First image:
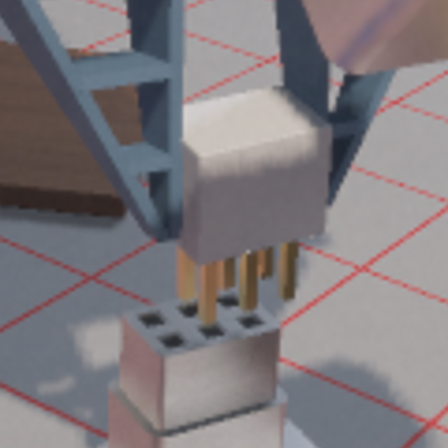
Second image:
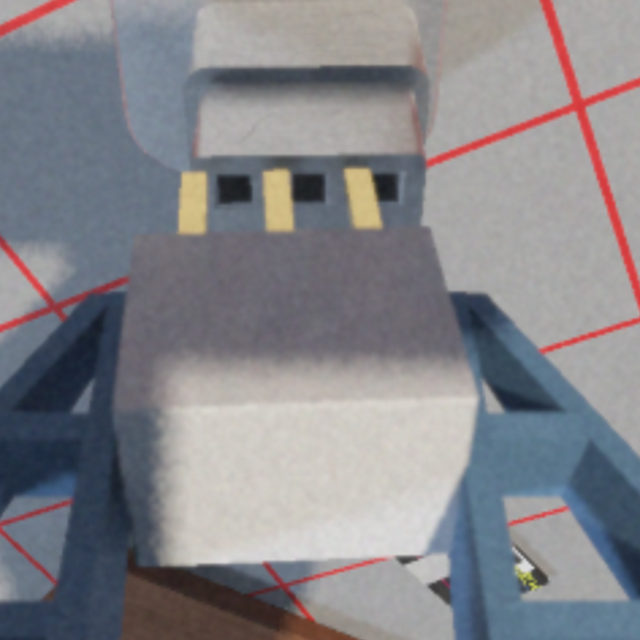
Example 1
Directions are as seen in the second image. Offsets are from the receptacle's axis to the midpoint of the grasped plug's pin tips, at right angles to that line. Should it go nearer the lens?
No

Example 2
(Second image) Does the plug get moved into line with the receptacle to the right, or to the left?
right

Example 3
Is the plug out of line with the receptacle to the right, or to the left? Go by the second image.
left

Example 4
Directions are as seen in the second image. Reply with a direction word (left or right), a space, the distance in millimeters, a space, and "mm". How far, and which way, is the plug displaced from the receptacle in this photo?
left 3 mm

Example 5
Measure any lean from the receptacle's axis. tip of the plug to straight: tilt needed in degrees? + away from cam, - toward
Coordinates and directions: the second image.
-2°

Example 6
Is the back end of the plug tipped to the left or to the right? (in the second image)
right

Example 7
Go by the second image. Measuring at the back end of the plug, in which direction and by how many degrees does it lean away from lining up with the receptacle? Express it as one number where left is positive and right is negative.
-3°
